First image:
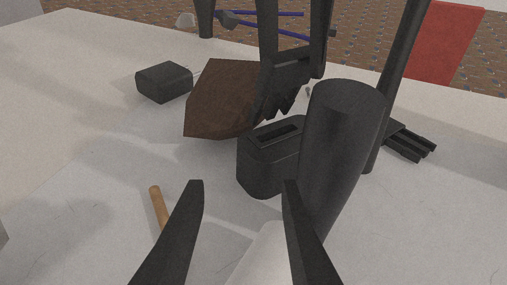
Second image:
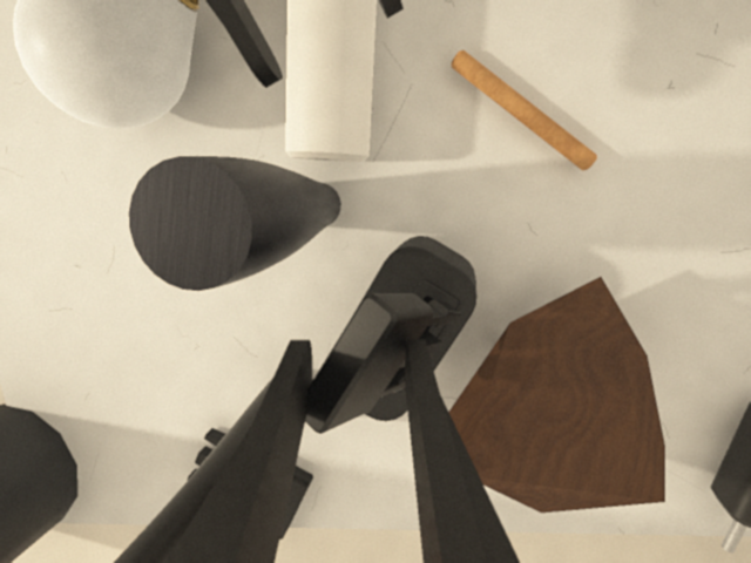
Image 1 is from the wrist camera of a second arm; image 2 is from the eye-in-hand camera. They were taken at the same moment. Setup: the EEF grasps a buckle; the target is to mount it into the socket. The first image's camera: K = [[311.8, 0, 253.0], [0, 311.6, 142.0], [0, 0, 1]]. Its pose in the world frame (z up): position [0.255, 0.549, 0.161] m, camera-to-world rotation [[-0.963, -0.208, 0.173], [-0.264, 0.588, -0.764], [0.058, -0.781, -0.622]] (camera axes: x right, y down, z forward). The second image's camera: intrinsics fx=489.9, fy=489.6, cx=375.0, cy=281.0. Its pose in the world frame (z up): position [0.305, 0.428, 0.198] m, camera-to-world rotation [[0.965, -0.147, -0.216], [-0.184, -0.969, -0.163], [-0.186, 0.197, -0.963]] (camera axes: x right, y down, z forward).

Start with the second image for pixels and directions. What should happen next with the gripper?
Tilt the buckle's back end 20° right and 7° away from the camera, pivoting on its tip. Shift the buckle 6.3 mm left and 4.5 mm away from the camera. Then push it straight in.

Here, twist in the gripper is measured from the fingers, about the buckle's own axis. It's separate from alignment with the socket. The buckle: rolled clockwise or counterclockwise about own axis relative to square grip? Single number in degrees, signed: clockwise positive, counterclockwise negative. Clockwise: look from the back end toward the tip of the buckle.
35

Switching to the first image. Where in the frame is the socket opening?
(277, 132)

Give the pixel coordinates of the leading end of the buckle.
(267, 116)

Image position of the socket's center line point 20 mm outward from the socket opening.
(280, 108)

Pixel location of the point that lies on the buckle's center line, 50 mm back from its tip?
(293, 59)

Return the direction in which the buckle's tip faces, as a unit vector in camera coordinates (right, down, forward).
[-0.23, 0.53, 0.81]

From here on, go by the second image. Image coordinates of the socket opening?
(411, 337)

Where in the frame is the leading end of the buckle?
(429, 343)

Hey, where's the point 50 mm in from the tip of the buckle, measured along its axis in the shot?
(350, 363)

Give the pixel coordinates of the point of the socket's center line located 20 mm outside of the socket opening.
(404, 357)

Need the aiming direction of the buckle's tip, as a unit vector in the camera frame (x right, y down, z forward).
[0.46, 0.02, 0.89]

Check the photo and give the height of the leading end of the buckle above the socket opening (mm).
12.6 mm

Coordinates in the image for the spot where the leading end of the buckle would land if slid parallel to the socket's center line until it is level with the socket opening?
(432, 331)

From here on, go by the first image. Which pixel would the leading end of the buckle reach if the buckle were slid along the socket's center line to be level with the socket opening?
(266, 131)

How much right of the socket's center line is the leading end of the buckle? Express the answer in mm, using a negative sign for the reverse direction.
-7.7

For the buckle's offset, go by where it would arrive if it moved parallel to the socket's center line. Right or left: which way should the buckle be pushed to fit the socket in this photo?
It should be pushed to the right.
